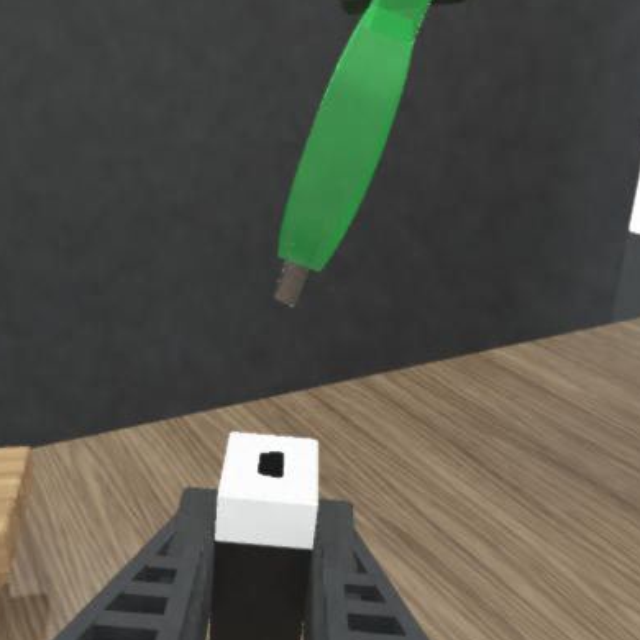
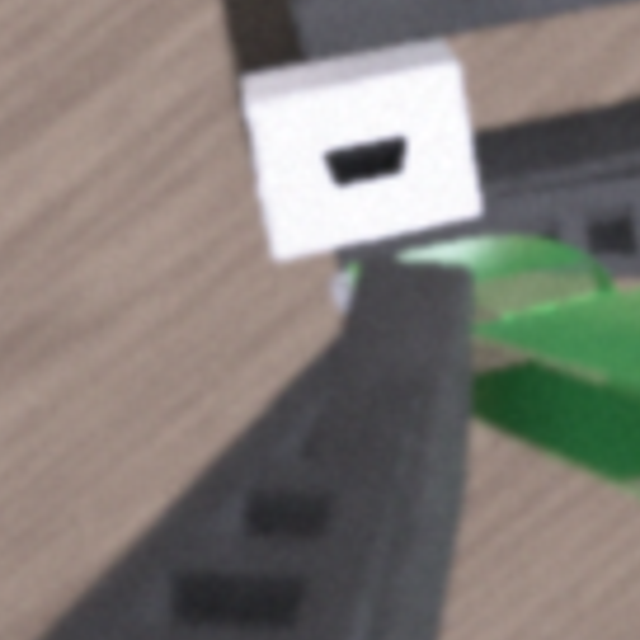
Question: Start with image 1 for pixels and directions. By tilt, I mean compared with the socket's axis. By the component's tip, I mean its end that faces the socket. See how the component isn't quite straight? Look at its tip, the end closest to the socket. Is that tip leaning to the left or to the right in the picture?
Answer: Left
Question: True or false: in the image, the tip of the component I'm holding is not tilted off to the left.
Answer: False
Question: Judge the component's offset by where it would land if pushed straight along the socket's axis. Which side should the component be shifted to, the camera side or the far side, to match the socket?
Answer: The camera side, 2.4 mm.
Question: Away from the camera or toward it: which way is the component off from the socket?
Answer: away
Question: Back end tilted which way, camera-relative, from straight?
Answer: Toward the camera.
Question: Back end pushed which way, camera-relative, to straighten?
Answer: Away from the camera.
